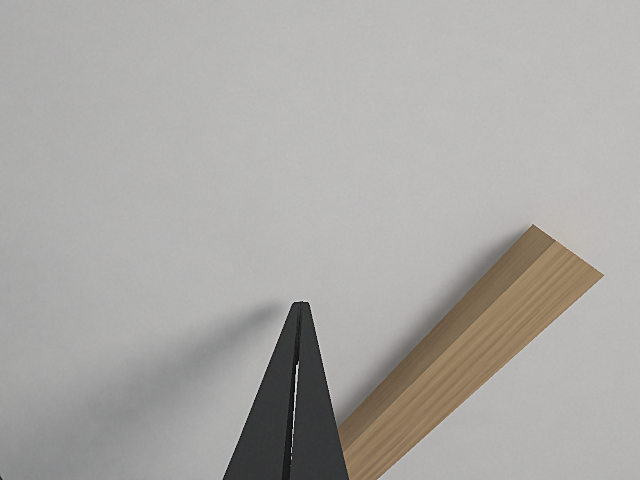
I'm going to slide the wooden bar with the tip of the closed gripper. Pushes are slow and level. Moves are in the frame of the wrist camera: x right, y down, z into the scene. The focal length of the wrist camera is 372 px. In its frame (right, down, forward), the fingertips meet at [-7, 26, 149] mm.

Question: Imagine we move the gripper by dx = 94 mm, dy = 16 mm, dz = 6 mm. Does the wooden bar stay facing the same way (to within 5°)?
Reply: No

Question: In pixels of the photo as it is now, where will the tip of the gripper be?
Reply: [525, 341]

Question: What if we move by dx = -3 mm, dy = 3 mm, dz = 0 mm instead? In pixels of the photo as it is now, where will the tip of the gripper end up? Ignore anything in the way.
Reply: [293, 313]
